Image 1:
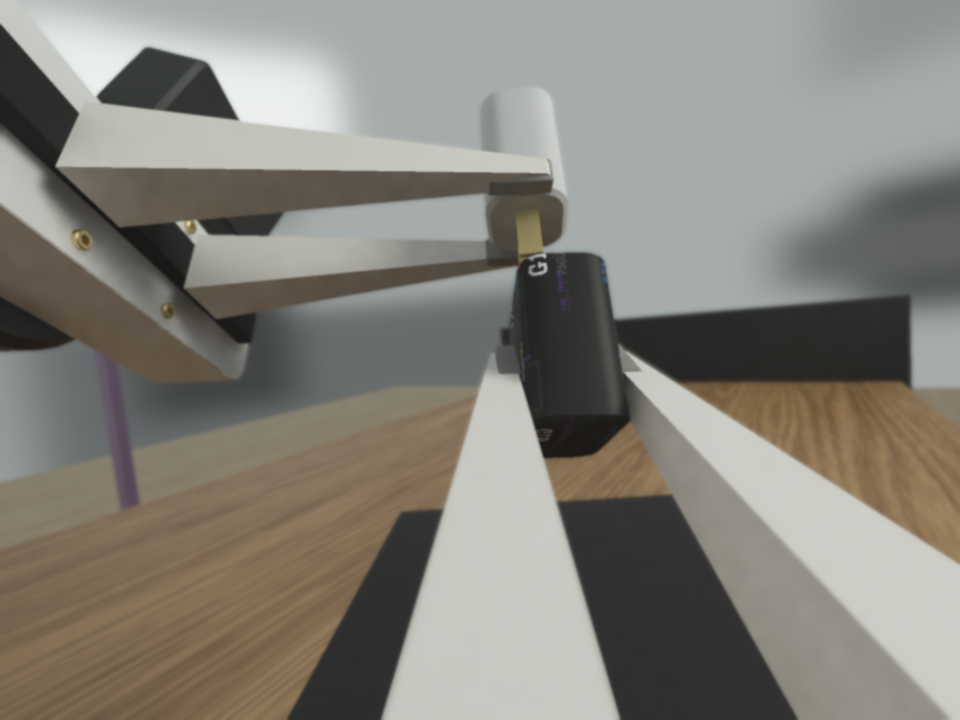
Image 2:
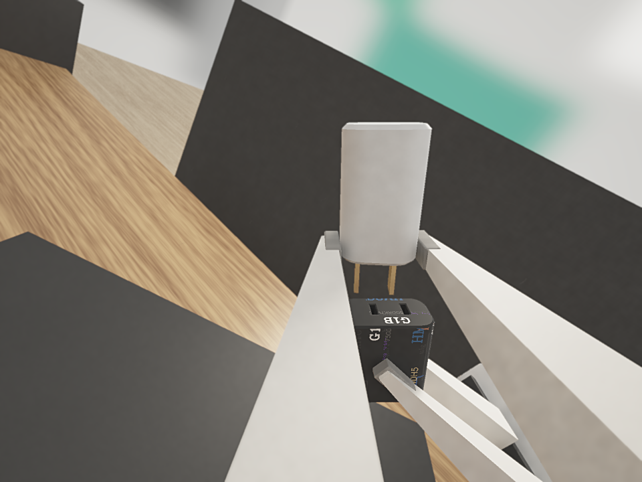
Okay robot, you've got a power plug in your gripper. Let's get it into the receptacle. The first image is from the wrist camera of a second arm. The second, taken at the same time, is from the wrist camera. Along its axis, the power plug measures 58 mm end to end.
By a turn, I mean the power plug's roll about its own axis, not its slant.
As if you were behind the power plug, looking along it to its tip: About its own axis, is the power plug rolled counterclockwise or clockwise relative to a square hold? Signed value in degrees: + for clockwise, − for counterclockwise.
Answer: 6.5
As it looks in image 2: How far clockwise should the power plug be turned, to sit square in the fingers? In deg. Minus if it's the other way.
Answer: -6.5
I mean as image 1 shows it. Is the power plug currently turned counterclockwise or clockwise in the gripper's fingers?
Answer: Counterclockwise
